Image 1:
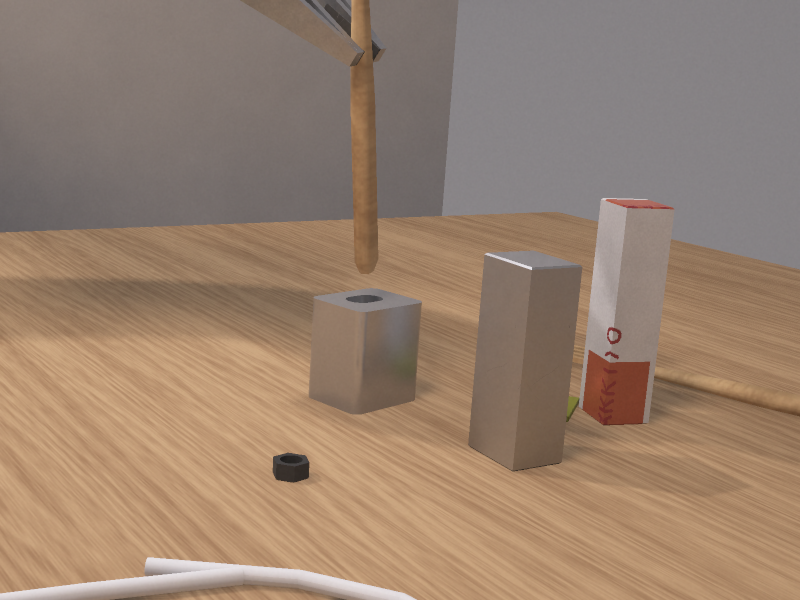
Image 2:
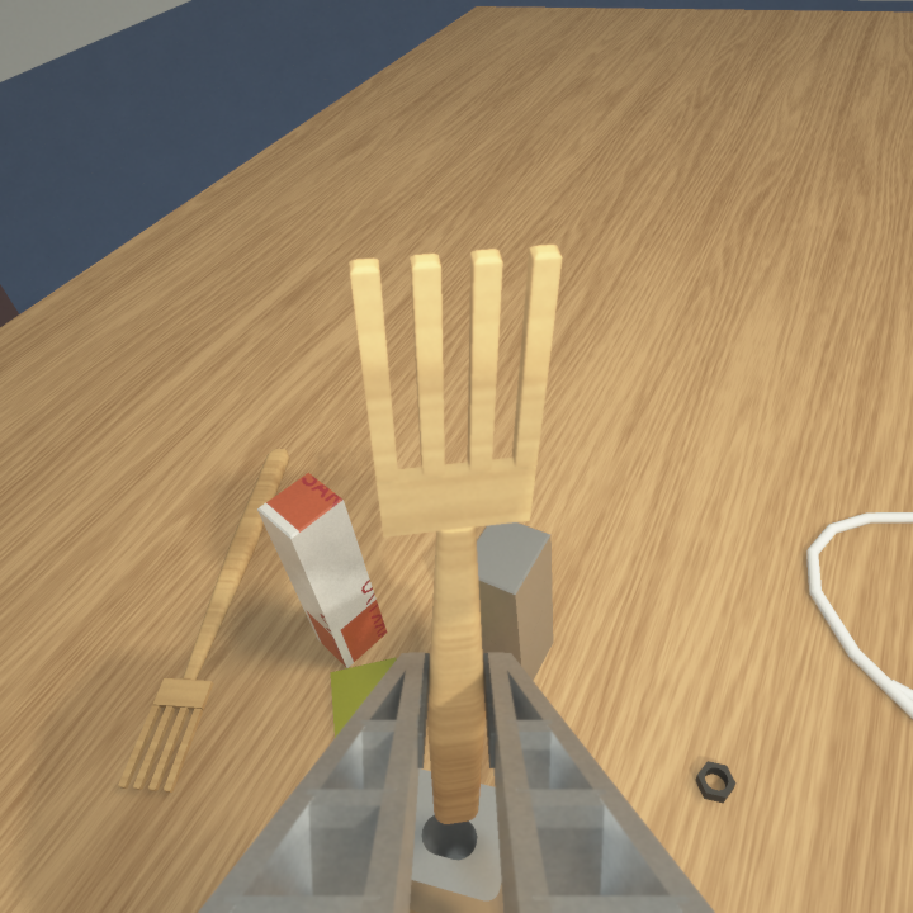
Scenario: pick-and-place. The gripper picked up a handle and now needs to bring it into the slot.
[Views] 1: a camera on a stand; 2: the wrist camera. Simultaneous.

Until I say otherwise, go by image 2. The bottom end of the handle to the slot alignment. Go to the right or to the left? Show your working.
Leading end at (456,813), slot at (449,836)
Gap along the axis ≈ 10.5 mm
Pushed straight in, it lands at (460,827)
Its miss has a component of 13.5 px to the right
Scale that way ≈ 3.98 px/mm
Offset = 13.5 / 3.98 = 3.4 mm
So: left

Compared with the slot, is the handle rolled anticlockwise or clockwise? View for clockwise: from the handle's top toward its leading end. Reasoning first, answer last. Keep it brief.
Across its leading end, its midline runs from (443,815) to (469,811)
Matched to the slot, that would run from (443,809) to (469,817)
So it's rolled about 24° anticlockwise
So: anticlockwise

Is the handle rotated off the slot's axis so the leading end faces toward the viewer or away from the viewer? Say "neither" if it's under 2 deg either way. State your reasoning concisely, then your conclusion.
If it were straight, the handle would be seen about 19° from end-on
It's seen about 16° from end-on
Its top leans 19 - 16 = 3° toward the viewer, so its leading end points away from the viewer
So: away

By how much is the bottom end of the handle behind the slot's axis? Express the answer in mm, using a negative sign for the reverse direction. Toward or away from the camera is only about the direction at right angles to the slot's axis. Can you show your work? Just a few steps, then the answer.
Image 2: leading end at (456,813), slot at (449,836)
Image 1: leading end at (366,271), slot at (364,298)
Let g be the gap along the axis, d the offset away from image 2's camera, and s the offset to the right in image 2
s ≈ 3.4 mm
In image 2 it looks 4.0 mm out along the axis: 0.31 g + 0.95 d - 0.03 s = 4.0
In image 1 it looks 9.4 mm out along the axis: 0.97 g - 0.04 d - 0.22 s = 9.4
Solving: g = 10.5 mm, d = 0.9 mm
So: +0.9

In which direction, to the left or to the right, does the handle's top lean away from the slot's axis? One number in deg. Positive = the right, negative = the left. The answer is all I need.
+5

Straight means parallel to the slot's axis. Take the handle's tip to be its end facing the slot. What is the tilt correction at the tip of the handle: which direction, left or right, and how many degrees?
Right, 5°

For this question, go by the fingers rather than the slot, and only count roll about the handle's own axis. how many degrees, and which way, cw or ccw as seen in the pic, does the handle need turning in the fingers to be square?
8° cw

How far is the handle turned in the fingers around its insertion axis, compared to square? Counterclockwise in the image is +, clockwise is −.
8°
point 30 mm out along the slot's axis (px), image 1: (369,214)
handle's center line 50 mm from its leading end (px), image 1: (363,126)
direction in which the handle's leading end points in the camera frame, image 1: [0.01, 0.96, 0.30]
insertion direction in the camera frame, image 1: [-0.07, 0.97, 0.22]
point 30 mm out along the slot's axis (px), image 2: (434,792)
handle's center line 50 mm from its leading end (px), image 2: (456,733)
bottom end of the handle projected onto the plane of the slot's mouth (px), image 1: (365,301)

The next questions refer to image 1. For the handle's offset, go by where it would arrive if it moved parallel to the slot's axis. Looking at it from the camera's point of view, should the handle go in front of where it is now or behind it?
behind

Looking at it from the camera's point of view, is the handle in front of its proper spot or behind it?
front
